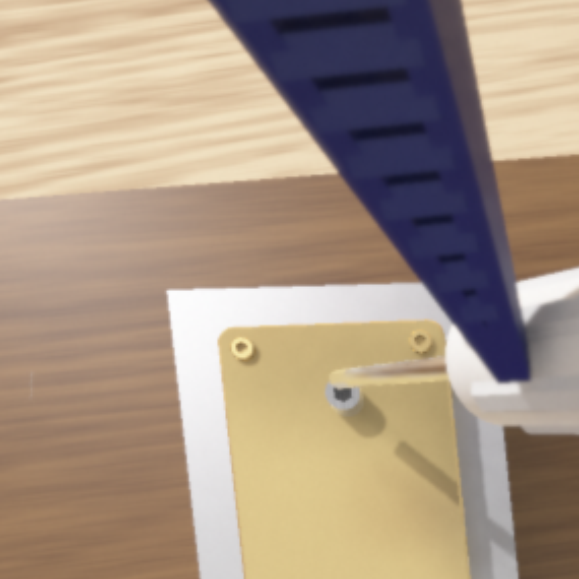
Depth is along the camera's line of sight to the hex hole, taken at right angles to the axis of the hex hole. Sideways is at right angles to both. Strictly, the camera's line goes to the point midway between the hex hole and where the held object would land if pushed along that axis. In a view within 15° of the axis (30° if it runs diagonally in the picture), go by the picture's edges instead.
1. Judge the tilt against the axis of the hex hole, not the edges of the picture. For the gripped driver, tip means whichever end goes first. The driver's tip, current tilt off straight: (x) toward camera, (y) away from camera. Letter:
y
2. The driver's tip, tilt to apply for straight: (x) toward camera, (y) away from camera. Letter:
x
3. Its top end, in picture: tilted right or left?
right
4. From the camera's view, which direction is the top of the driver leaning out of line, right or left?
Right
